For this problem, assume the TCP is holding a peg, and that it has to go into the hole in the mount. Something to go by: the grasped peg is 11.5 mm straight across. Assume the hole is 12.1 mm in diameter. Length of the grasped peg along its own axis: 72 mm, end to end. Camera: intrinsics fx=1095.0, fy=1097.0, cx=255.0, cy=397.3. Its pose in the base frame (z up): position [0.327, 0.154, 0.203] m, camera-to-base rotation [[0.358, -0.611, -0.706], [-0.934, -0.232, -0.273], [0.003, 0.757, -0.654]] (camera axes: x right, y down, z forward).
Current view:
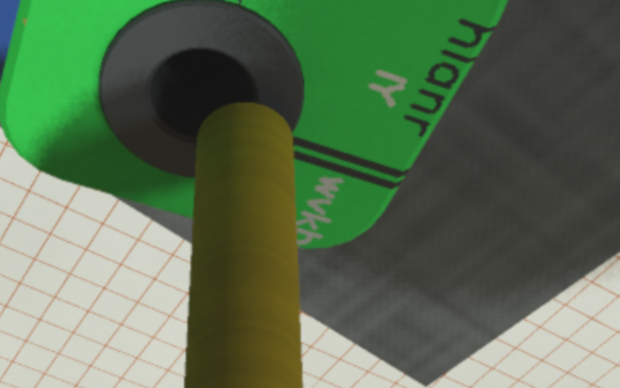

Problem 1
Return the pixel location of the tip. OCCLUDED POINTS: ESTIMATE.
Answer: (245, 143)
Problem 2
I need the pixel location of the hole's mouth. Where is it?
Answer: (201, 97)
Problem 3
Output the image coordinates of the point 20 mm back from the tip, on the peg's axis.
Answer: (244, 256)
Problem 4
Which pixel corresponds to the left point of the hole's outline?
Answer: (149, 95)
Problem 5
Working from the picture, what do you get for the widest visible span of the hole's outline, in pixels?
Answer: 103
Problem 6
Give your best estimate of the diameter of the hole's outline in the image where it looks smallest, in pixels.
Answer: 88
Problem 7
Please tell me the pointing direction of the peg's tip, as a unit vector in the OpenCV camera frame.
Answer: [0.00, -0.76, 0.65]
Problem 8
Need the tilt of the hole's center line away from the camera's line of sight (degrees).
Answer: 34
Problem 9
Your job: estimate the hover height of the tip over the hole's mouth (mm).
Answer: 2.0
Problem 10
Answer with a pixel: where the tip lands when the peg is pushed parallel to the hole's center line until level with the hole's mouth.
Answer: (245, 133)
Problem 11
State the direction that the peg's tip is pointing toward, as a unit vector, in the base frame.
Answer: [0.00, 0.00, -1.00]
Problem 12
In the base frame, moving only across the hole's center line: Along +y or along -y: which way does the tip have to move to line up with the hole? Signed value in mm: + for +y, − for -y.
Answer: 6.5
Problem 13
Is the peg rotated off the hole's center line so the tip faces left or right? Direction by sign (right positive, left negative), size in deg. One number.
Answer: 0
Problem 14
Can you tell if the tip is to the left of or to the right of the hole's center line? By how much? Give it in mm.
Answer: 5.3 mm right
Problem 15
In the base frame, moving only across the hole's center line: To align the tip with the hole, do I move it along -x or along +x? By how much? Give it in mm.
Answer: 2.9 mm +x
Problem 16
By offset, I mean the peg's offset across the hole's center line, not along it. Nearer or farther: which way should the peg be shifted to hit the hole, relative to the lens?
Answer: Nearer
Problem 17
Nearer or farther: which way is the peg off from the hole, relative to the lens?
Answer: Farther
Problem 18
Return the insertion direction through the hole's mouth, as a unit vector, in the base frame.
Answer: [0.00, 0.00, -1.00]
